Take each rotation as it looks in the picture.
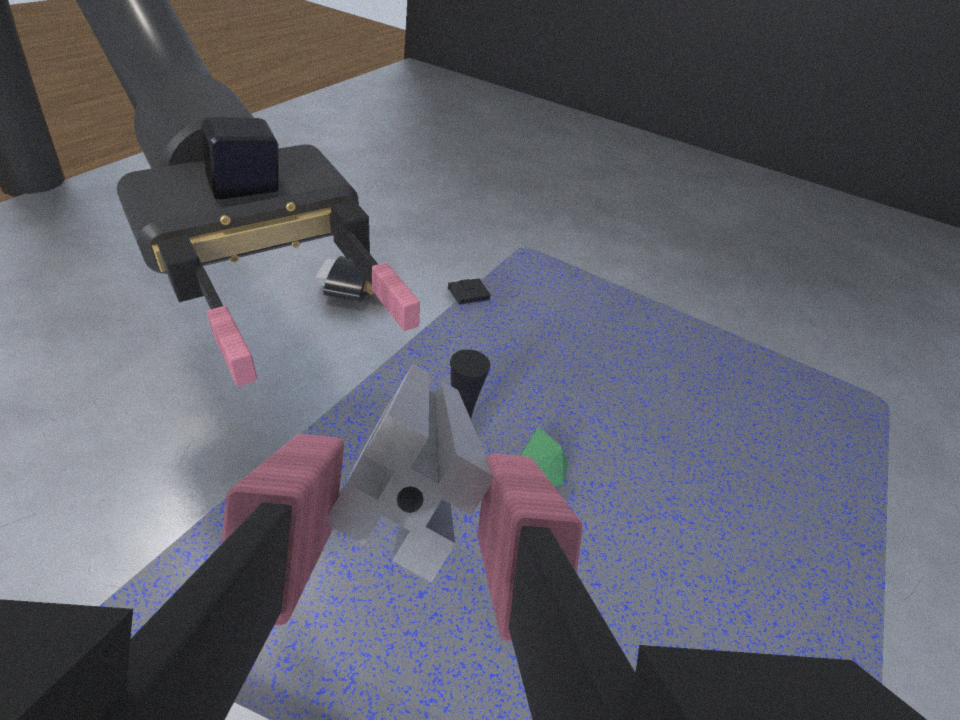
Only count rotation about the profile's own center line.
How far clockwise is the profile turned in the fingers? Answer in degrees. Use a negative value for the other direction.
24
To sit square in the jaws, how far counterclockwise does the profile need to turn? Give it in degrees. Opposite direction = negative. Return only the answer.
24
